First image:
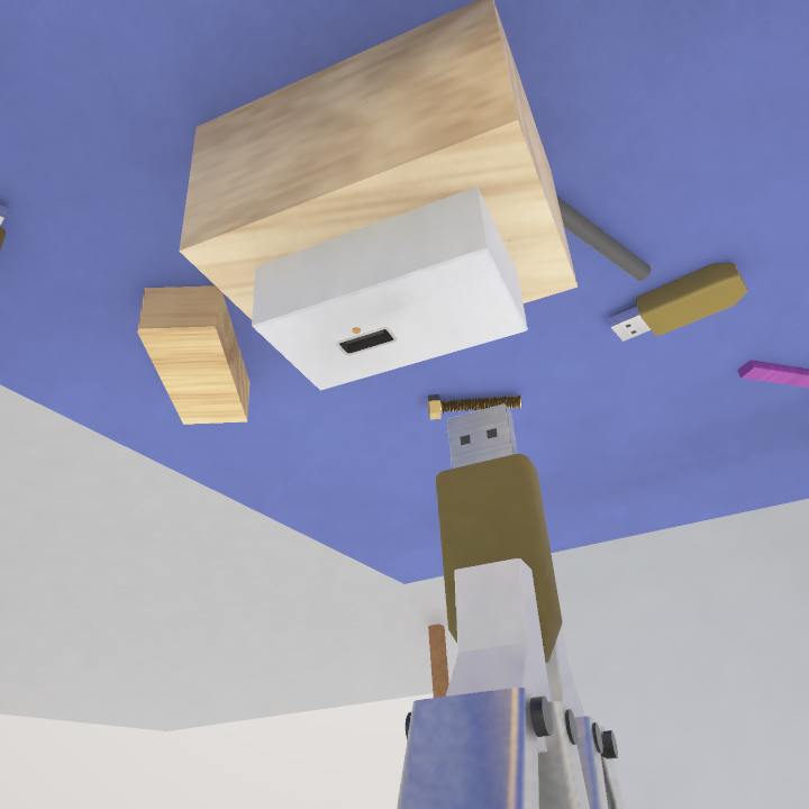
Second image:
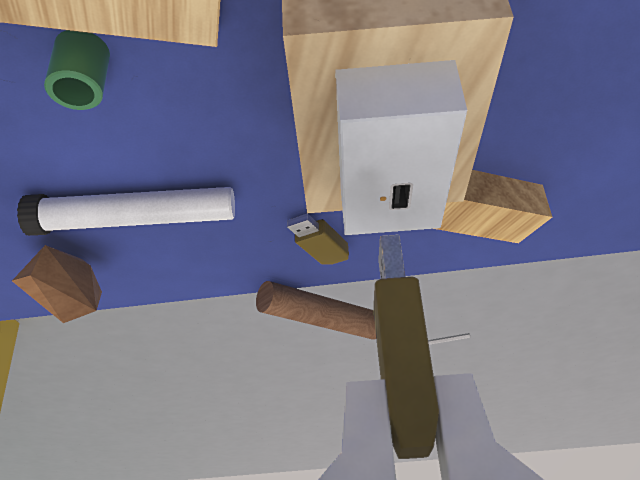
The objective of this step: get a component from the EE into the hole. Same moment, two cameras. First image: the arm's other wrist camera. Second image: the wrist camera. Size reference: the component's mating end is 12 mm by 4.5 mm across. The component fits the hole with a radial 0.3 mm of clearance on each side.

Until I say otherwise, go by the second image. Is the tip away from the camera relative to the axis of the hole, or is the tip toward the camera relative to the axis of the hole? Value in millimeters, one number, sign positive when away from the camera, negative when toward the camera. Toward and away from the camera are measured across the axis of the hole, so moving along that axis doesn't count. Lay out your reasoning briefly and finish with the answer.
The second image: tip at [388, 247], hole at [400, 196]
The first image: tip at [479, 415], hole at [366, 341]
Let g be the gap along the axis, d the offset away from the second image's camera, and s the offset to the right in the second image
s ≈ -5.0 mm
In the second image it looks 11.4 mm out along the axis: 0.83 g + 0.55 d + 0.01 s = 11.4
In the first image it looks 21.4 mm across the axis (right is positive): -0.85 d + 0.53 s = 21.4
Solving: g = 32.5 mm, d = -28.3 mm
So: -28.3

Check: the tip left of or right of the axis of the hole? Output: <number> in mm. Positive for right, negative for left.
-5.0

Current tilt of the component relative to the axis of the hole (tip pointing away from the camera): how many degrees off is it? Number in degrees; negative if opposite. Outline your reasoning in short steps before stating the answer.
Tip at [388, 247]
30 mm back along its center line: [404, 371]
If it were straight, that would be at [404, 371]
The difference has a component of 0.0 px toward the camera
At about 1.45 px/mm, that's 0.0 / 1.45 = 0.0 mm
Its back end leans asin(0.0 / 30) = 0° that way
So: 0

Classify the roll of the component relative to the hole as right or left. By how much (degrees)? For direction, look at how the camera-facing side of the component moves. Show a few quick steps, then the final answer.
Across its tip, its midline runs from [379, 248] to [398, 246]
Matched to the hole, that would run from [379, 248] to [398, 246]
So it's rolled about 0°
So: 0°
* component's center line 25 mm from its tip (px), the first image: [494, 538]
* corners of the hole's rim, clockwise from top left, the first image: [338, 343], [385, 328], [394, 339], [348, 354]
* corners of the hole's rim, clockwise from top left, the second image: [393, 185], [410, 184], [407, 207], [391, 208]
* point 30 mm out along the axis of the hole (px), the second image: [414, 286]
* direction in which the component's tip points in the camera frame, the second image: [-0.05, -0.86, 0.51]
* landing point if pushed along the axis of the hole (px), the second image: [374, 140]
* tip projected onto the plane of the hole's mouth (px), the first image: [462, 286]

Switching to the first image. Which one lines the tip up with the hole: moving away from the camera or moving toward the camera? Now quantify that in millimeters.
away, 17.6 mm

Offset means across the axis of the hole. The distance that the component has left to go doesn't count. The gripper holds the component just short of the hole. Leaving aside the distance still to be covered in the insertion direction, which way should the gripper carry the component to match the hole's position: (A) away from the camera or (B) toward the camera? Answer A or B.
A

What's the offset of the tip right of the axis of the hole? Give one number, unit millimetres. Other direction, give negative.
22.9

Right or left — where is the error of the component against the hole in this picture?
Right
